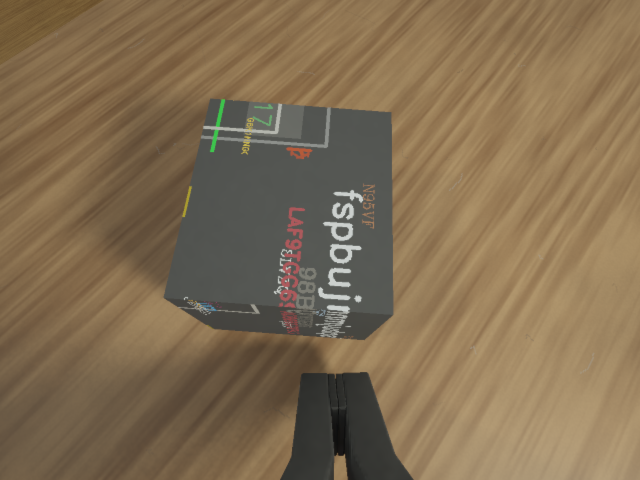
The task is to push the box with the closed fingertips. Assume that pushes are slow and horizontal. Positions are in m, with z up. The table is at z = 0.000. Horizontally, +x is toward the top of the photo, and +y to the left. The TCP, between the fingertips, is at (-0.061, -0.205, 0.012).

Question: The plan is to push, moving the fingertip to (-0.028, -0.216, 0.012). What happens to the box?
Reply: It slides, and turns counterclockwise by about 20° (seen from above).

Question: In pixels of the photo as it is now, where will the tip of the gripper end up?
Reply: (363, 296)

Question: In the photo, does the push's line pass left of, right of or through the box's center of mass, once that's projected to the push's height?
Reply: Right of it

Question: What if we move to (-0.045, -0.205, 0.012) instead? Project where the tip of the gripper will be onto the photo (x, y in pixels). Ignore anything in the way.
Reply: (333, 346)
